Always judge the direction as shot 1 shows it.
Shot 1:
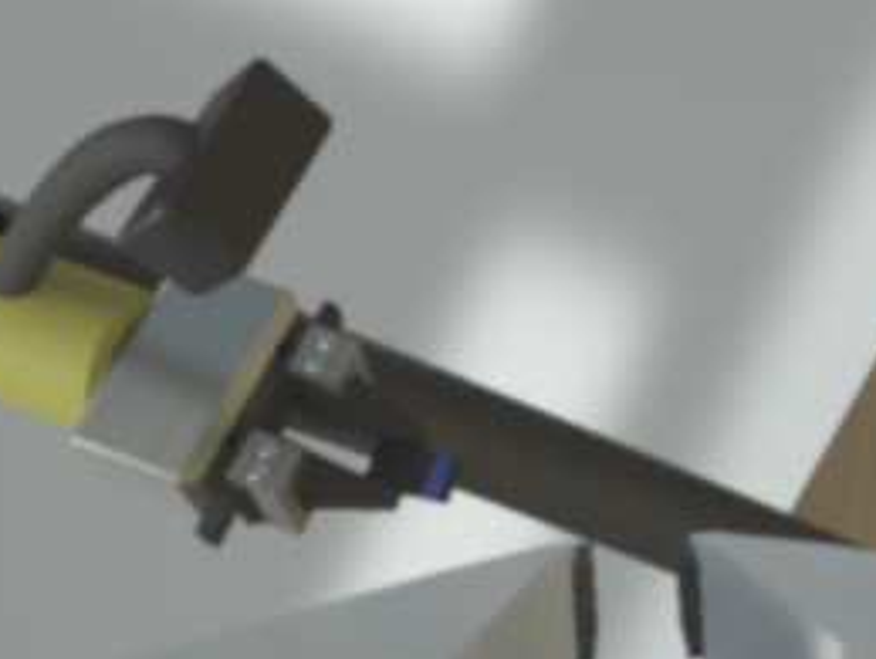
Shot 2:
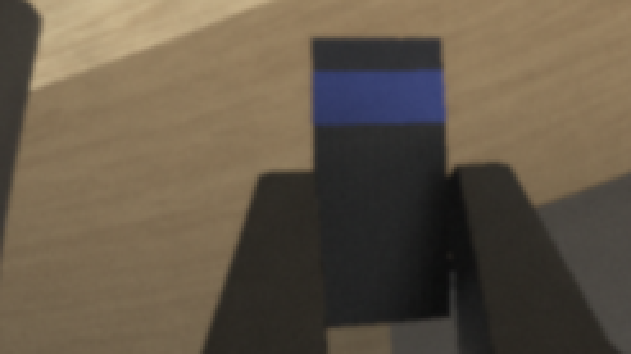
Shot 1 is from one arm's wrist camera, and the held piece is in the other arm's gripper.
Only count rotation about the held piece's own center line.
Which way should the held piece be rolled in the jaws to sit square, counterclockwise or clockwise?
Clockwise
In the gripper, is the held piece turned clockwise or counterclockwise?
Counterclockwise
